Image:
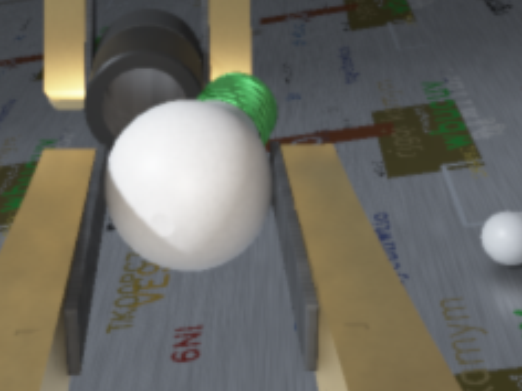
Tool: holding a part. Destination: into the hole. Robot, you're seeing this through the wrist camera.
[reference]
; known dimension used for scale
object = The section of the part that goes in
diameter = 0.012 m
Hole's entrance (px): x=144, y=108
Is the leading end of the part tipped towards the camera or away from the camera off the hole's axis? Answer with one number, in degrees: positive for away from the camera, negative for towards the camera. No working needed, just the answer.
-1.1
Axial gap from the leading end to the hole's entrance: 3.0 mm
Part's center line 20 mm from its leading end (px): x=201, y=166
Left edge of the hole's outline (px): x=102, y=109
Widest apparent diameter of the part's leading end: 78 px
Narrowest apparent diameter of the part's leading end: 69 px
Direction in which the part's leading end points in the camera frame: [0.30, -0.31, 0.90]
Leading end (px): x=240, y=107
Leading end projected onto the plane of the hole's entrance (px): x=238, y=100
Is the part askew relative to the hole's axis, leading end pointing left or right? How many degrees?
17.9 degrees right
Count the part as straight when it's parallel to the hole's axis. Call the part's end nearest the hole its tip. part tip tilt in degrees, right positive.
17.9
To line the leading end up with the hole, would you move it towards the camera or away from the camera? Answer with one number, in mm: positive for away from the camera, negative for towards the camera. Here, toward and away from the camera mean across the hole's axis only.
0.8
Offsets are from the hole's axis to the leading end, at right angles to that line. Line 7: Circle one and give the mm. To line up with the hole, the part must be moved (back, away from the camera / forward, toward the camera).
Back, away from the camera, 0.8 mm
